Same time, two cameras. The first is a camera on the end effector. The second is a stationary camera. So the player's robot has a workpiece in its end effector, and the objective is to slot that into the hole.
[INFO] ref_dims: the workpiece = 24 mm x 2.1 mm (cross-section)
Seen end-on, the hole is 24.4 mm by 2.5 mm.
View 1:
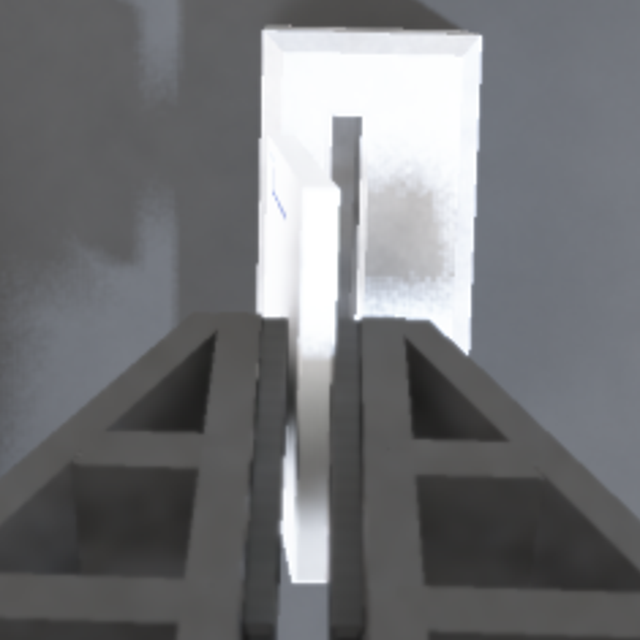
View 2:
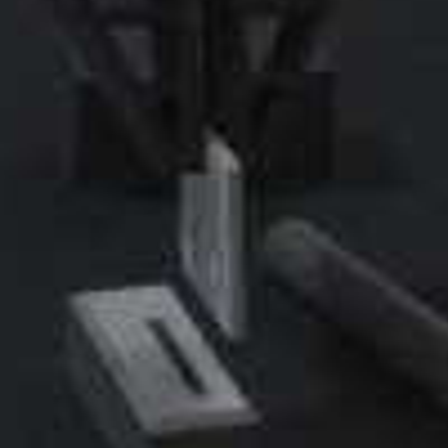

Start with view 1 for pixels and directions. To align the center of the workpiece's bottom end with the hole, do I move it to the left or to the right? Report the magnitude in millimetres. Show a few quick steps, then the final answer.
Leading end at (277, 284), hole at (343, 259)
Gap along the axis ≈ 9.0 mm
Pushed straight in, it lands at (278, 264)
Its miss has a component of 64.6 px to the left
Scale that way ≈ 11.79 px/mm
Offset = 64.6 / 11.79 = 5.5 mm
So: Right, 5.5 mm

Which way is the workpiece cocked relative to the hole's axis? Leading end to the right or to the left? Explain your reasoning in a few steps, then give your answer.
Leading end at (277, 284)
30 mm back along its center line: (312, 381)
If it were straight, that would be at (272, 379)
The difference has a component of 39.6 px to the right
At about 16.67 px/mm, that's 39.6 / 16.67 = 2.4 mm
Its back end leans asin(2.4 / 30) = 5° that way, so its leading end points to the left
So: Left

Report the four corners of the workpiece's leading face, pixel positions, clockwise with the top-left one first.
(267, 133), (294, 134), (287, 430), (261, 430)

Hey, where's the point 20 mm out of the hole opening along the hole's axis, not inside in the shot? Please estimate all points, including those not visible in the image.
(352, 308)

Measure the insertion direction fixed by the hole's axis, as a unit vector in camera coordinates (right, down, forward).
[0.00, -0.14, 0.99]

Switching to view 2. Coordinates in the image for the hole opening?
(178, 356)

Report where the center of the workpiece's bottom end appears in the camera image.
(212, 304)

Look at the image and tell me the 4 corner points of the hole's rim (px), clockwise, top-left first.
(148, 320), (162, 319), (210, 393), (195, 394)

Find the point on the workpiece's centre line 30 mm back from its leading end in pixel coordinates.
(209, 145)

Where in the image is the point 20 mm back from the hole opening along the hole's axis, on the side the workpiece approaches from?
(185, 251)

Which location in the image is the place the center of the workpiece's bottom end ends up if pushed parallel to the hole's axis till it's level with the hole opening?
(209, 351)

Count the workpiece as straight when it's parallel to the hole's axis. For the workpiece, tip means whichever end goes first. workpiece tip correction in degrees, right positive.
-4

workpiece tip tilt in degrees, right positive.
4
